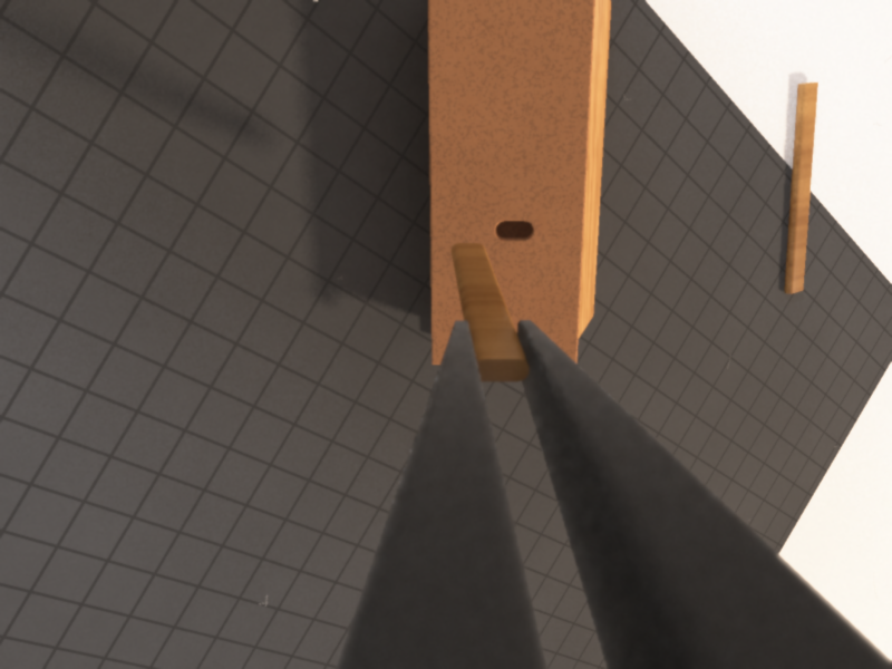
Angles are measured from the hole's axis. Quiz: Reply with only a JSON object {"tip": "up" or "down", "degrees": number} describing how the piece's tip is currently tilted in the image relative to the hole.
{"tip": "up", "degrees": 2}

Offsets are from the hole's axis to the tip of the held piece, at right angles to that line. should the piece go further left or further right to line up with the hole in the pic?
further right

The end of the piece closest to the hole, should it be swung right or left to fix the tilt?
It should be swung right.

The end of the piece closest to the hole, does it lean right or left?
It leans left.

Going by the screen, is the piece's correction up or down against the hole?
The correction is up on the screen.
